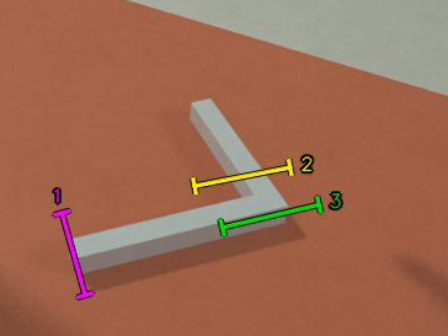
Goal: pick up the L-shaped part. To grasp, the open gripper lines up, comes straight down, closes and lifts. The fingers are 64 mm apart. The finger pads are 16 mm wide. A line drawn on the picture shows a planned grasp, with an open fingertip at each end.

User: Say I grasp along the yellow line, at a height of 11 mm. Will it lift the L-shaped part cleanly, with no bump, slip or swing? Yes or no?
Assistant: Yes
